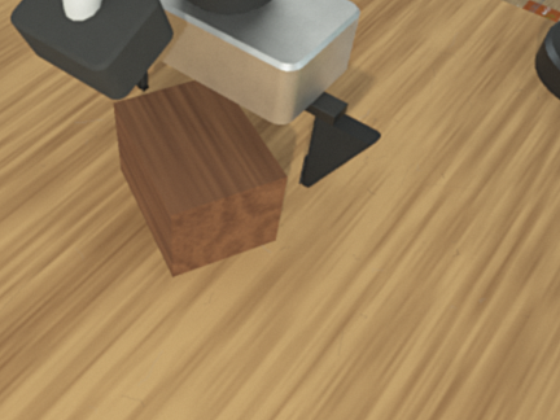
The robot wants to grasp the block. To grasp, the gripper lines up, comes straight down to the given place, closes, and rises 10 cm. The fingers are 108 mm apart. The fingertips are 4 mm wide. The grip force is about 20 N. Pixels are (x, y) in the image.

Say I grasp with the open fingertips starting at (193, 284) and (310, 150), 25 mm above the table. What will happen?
It slips out as the fingers close.
